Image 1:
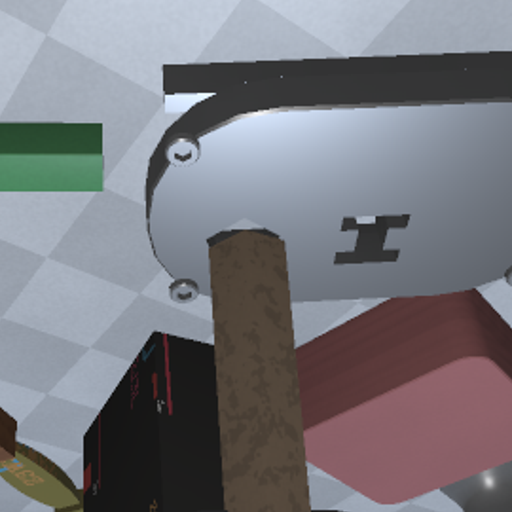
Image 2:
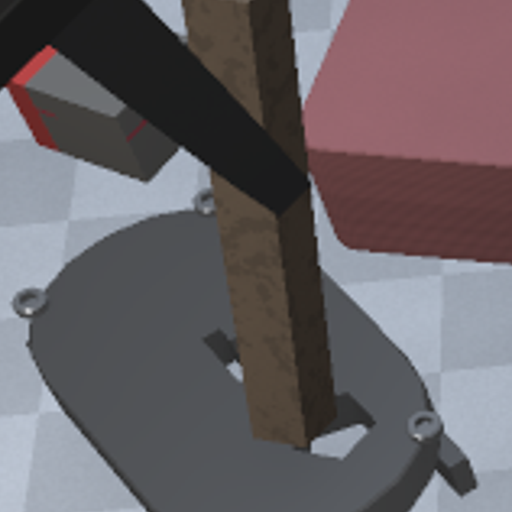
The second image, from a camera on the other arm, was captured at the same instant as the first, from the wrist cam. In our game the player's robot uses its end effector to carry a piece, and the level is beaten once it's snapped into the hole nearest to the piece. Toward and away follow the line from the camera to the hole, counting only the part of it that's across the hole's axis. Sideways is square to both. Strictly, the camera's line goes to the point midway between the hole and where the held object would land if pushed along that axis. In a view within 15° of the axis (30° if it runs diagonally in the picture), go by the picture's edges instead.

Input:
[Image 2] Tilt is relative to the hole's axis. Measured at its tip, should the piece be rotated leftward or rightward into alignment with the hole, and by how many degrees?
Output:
Rightward, 13°
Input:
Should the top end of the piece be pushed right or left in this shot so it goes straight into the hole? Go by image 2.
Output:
Left.
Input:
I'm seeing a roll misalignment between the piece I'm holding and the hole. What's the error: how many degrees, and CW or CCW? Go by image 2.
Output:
7° CCW
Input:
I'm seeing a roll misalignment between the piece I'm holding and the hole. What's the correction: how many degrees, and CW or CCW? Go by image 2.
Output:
7° CW
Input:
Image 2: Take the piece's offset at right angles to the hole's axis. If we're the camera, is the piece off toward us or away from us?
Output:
toward us
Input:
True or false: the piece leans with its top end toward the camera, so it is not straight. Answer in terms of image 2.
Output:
False
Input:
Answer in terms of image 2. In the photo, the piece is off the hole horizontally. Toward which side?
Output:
The left side
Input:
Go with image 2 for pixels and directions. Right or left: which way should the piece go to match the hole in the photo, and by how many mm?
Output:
Right, 4.4 mm
